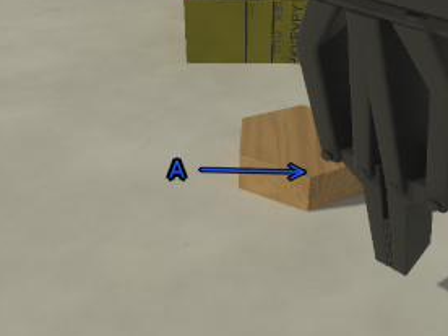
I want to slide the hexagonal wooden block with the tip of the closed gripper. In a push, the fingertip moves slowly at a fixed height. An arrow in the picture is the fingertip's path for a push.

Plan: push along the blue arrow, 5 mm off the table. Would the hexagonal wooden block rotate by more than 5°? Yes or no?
Yes
